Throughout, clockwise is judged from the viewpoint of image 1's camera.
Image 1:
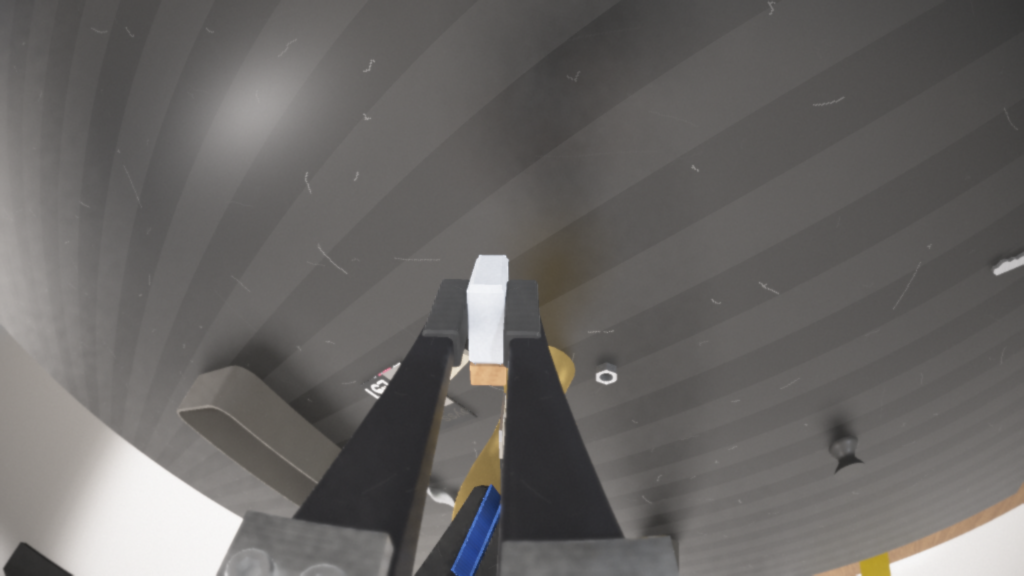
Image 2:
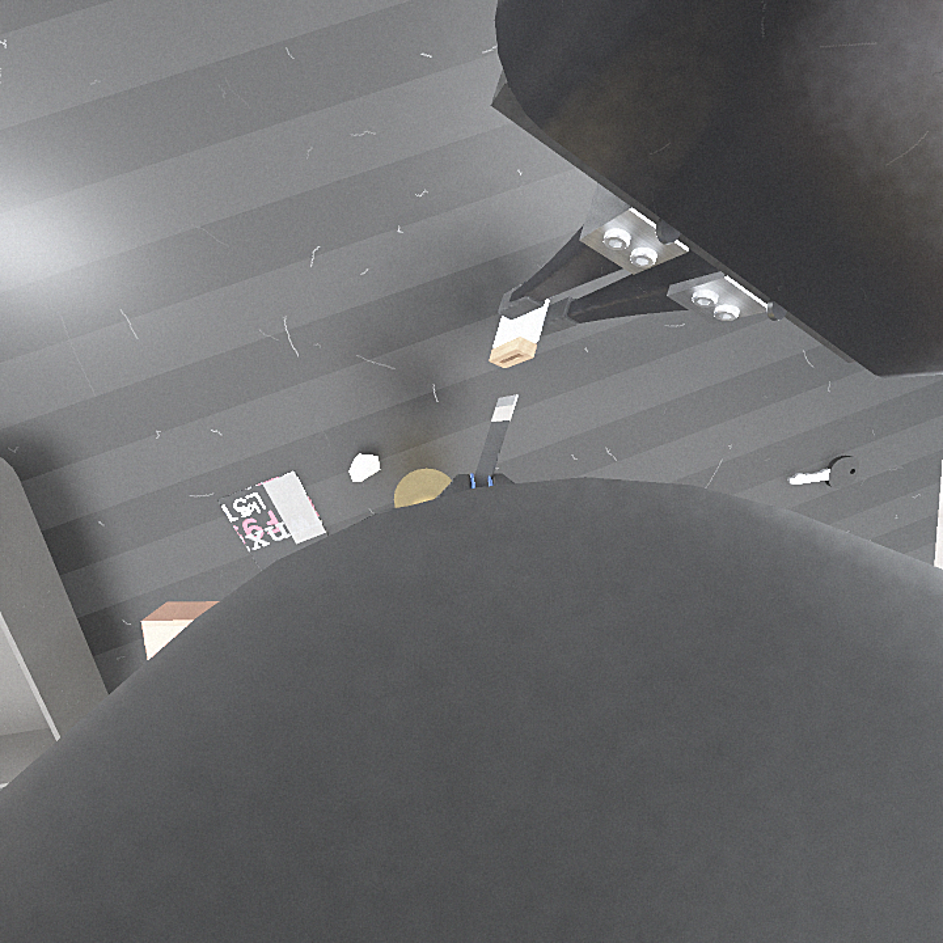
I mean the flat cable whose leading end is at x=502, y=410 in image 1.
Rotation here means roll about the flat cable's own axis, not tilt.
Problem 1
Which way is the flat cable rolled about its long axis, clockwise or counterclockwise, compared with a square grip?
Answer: Counterclockwise
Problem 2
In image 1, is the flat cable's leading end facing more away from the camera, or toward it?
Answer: Toward
